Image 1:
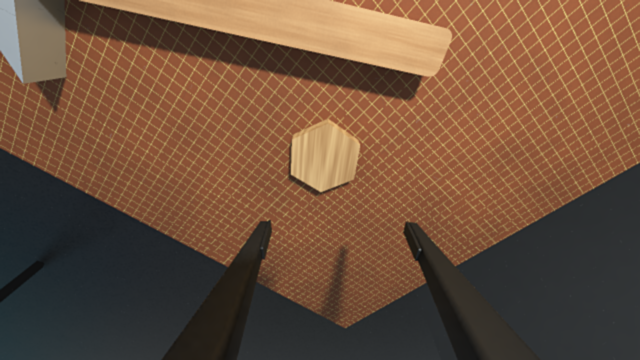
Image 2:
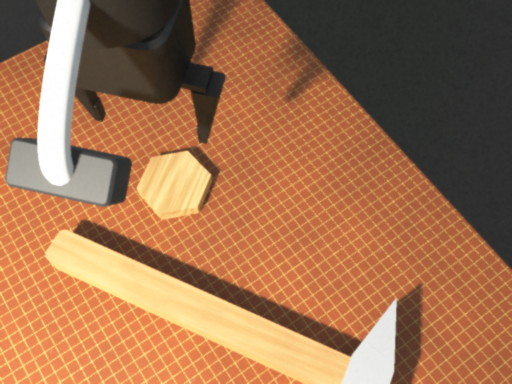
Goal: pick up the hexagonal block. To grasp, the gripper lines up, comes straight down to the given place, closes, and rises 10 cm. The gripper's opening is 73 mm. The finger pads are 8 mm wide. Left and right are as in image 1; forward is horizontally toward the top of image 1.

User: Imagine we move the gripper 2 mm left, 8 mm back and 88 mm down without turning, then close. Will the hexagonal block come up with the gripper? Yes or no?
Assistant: Yes
